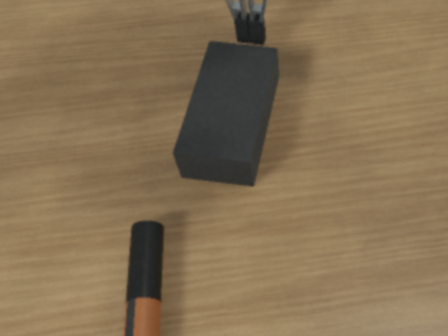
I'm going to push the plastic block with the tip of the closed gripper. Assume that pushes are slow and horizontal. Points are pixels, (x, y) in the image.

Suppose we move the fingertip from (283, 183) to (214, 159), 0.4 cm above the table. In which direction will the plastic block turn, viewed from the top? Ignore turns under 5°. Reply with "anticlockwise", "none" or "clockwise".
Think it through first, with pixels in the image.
In the image, it goes mostly left.
The center of mass is at (230, 111). Projected to the push's height, it's at (232, 119).
The push's line passes below the center of mass.
Pushing left, below the center of mass, turns it clockwise.
Answer: clockwise
